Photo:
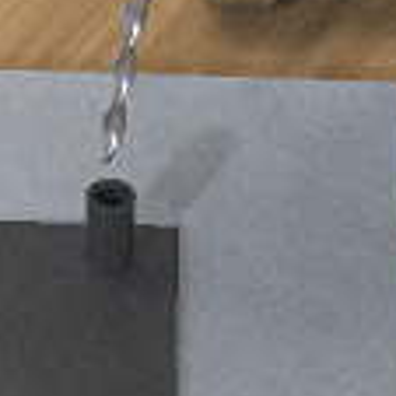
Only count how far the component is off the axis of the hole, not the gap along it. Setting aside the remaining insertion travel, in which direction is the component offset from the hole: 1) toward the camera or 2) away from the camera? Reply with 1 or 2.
2

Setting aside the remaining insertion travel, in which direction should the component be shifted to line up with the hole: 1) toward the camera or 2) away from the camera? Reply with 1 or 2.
1

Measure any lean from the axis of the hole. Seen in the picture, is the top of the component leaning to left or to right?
right

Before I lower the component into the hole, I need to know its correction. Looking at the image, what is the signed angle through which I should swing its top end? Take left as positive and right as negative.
8°

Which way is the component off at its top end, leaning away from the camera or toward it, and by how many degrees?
Away from the camera, 12°

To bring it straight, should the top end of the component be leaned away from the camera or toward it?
Lean it 12 degrees toward the camera.

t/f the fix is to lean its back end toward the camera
true
